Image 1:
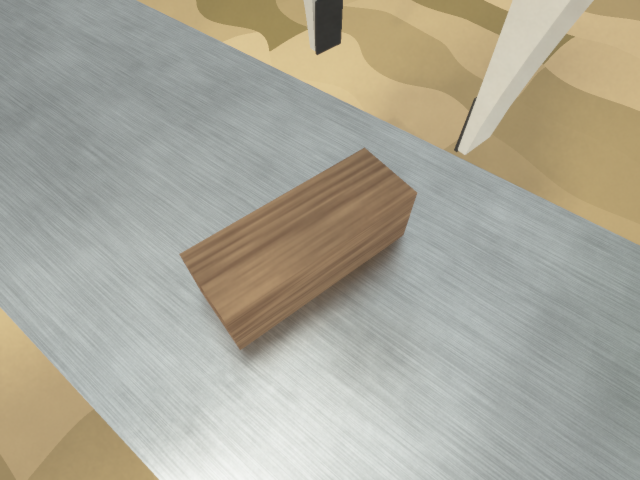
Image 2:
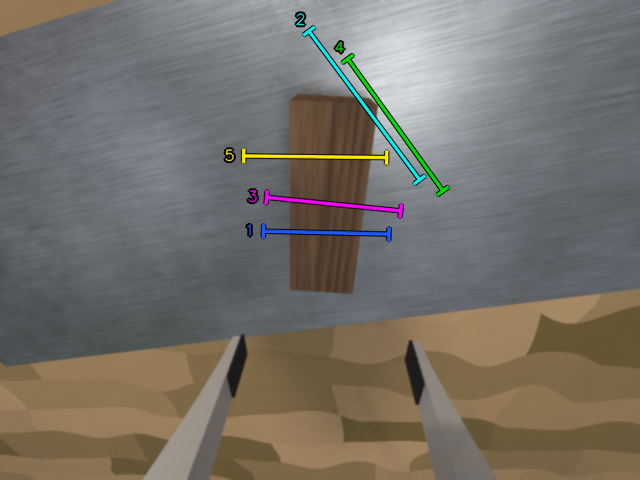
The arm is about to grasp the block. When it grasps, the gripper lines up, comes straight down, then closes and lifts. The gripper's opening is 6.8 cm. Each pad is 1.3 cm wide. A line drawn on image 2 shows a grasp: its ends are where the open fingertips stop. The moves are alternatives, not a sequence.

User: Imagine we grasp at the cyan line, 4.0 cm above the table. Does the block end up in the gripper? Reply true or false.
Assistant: false

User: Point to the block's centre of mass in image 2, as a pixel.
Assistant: [327, 200]

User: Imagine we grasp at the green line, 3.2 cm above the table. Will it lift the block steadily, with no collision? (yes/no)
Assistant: no
